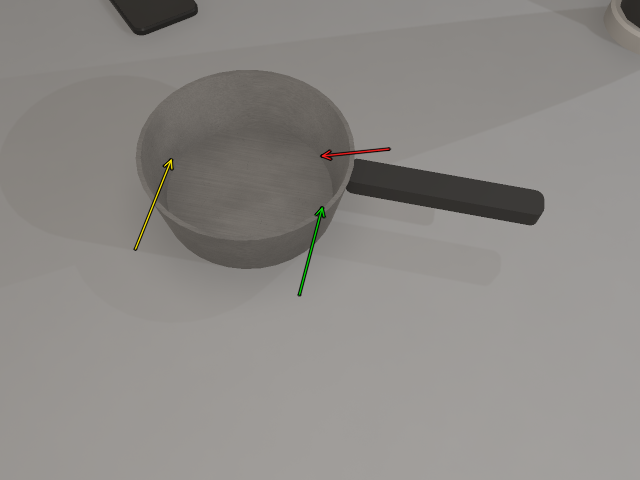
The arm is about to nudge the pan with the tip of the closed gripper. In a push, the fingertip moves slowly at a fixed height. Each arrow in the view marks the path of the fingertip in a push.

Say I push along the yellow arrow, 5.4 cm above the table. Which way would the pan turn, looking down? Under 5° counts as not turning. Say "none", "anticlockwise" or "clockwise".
clockwise
